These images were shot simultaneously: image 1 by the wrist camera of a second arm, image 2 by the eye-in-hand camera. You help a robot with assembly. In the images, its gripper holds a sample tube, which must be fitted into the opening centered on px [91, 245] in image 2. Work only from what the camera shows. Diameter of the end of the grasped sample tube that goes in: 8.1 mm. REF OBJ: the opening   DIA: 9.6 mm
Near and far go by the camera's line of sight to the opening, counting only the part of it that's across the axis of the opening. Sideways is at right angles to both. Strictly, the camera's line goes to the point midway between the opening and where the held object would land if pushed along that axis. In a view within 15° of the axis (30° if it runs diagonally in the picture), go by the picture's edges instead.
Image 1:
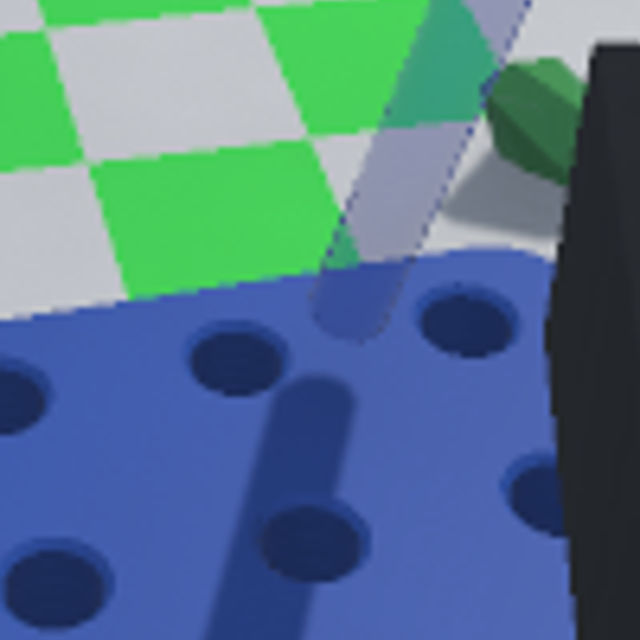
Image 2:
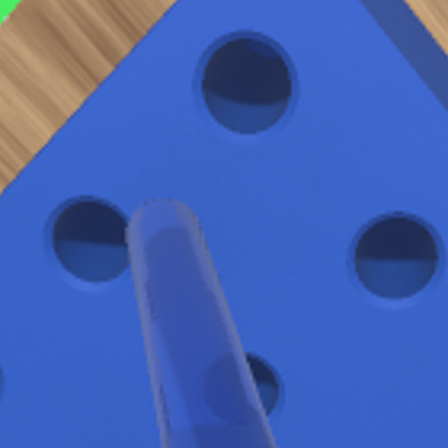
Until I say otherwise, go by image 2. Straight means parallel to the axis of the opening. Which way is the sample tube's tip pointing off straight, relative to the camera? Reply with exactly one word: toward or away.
away

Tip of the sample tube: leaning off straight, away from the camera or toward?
Away

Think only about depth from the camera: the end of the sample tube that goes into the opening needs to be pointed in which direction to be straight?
Toward the camera

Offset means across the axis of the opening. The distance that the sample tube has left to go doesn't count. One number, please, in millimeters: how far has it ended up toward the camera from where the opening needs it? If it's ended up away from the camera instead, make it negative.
+8.5 mm

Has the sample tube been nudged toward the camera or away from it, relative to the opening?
Toward it

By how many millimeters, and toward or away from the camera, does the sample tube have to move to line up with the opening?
8.5 mm away from the camera.

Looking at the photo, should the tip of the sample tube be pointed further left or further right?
It should be pointed further right.

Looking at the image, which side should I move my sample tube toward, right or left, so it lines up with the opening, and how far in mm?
Left, 6.4 mm

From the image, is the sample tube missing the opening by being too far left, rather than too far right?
No

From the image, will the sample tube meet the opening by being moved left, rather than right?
Yes
